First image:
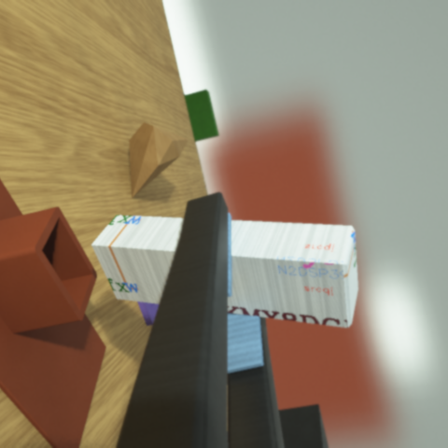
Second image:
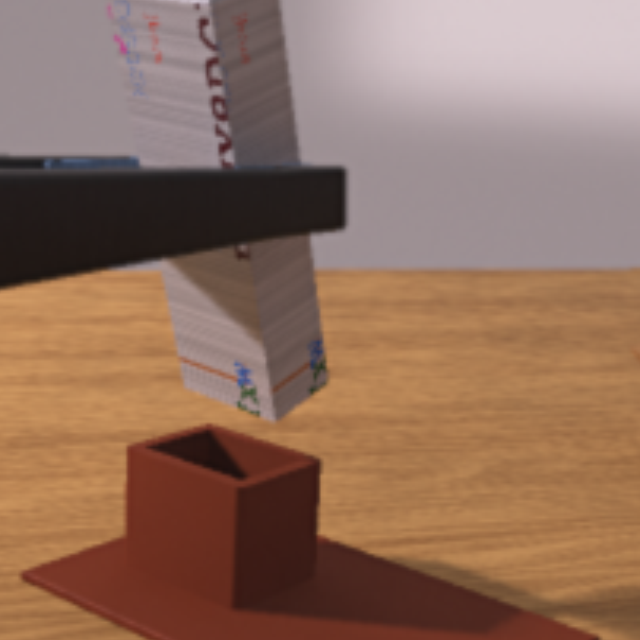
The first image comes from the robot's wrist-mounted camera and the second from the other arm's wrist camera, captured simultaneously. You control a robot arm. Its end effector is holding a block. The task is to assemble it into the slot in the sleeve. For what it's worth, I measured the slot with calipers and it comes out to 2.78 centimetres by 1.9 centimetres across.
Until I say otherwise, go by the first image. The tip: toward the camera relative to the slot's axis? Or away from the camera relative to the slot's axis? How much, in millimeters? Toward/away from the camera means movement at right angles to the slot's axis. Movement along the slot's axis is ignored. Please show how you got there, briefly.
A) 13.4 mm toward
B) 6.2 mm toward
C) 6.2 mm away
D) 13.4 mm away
The first image: tip at (114, 257), slot at (69, 263)
The second image: tip at (257, 388), slot at (224, 453)
Let g be the gap along the axis, d the offset away from the first image's camera, and s the offset downward in the first image
s ≈ 1.2 mm
In the first image it looks 15.4 mm out along the axis: 0.88 g + 0.47 d = 15.4
In the second image it looks 6.3 mm across the axis (right is positive): 0.98 d + 0.19 s = 6.3
Solving: g = 14.2 mm, d = 6.2 mm
Final answer: C
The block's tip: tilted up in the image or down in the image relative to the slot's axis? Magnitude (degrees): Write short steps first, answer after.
Tip at (114, 257)
50 mm back along its center line: (244, 268)
If it were straight, that would be at (249, 227)
The difference has a component of 37.2 px down in the image
At about 3.02 px/mm, that's 37.2 / 3.02 = 12.3 mm
Its back end leans asin(12.3 / 50) = 14° that way, so its tip points up in the image
Final answer: up, 14 deg
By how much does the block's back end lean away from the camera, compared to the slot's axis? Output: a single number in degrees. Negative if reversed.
-14
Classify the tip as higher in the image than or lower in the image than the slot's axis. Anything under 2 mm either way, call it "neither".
neither
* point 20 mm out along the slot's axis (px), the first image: (122, 251)
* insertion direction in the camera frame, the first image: [-0.96, 0.21, 0.16]
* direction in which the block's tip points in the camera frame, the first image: [-0.92, -0.05, 0.38]
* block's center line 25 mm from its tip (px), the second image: (239, 282)
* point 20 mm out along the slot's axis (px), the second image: (227, 360)
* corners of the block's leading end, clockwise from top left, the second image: (192, 390), (239, 357), (322, 387), (275, 422)
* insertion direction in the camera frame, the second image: [-0.07, 0.97, 0.24]
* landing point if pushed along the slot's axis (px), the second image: (254, 453)
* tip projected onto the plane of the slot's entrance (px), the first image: (78, 264)
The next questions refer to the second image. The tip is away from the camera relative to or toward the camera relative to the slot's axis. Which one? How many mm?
away, 0.1 mm
